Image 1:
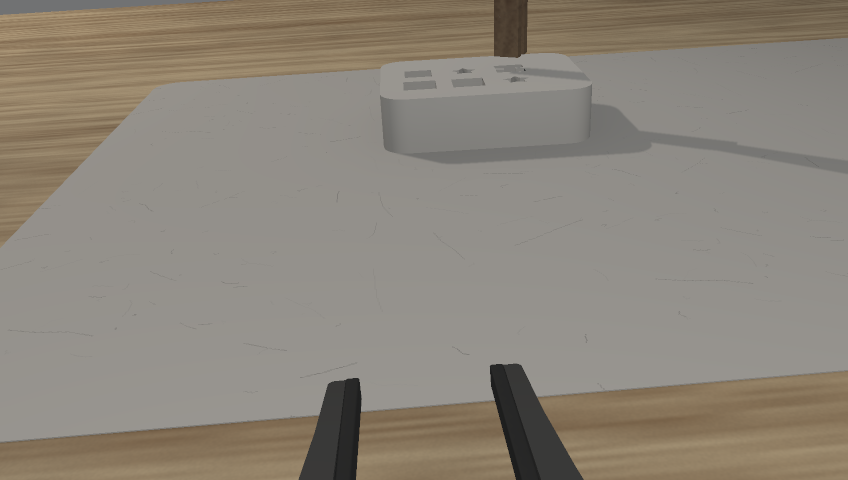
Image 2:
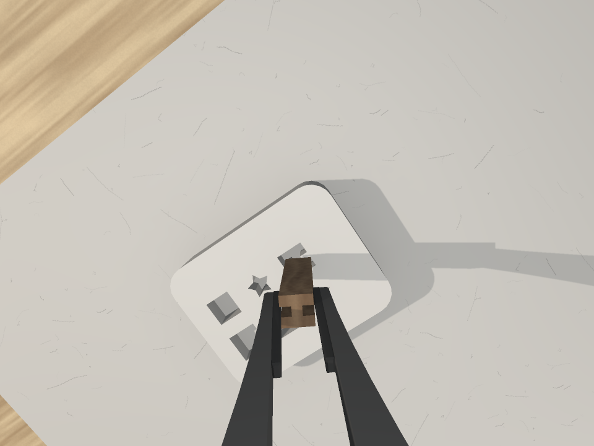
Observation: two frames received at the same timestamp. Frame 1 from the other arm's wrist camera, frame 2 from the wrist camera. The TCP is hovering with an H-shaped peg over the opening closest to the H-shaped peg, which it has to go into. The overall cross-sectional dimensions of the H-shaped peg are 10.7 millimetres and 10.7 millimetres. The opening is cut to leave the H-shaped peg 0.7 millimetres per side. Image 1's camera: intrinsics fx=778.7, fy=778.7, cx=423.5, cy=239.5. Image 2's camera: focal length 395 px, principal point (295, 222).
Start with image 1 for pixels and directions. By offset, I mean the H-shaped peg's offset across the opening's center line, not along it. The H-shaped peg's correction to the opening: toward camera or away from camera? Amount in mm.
Away from camera, 2 mm.
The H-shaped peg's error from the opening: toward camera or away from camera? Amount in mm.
Toward camera, 2 mm.
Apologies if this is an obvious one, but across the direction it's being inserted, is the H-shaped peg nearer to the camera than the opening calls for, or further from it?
nearer
